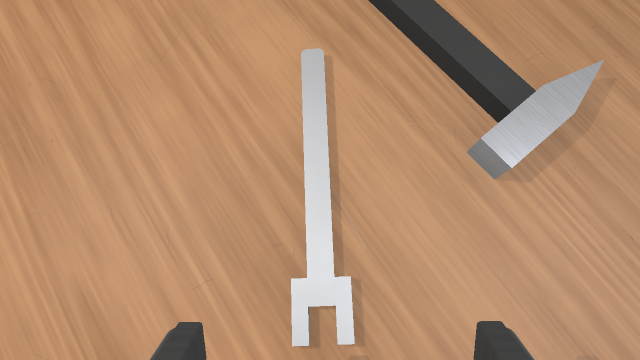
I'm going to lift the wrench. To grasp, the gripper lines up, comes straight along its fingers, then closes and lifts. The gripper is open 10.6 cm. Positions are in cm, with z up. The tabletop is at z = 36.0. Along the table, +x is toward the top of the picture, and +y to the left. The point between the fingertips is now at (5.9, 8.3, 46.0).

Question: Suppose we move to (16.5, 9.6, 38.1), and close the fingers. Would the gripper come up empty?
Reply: Yes.

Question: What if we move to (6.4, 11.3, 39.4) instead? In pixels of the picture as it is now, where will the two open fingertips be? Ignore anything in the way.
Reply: (193, 313) and (377, 313)

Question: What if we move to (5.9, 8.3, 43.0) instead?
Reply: (226, 331) and (450, 330)

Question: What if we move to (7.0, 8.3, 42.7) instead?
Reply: (230, 305) and (447, 304)
